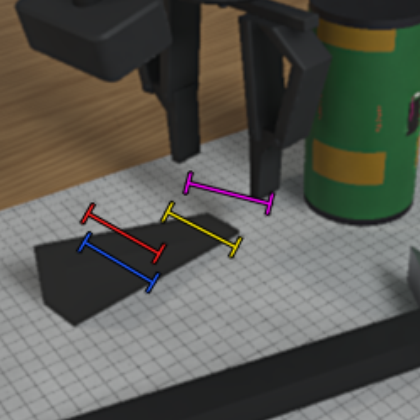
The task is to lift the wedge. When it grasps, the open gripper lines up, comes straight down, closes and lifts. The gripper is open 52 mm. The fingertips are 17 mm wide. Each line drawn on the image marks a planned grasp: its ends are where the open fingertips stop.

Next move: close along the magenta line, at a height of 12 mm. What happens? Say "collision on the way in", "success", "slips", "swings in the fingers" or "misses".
misses
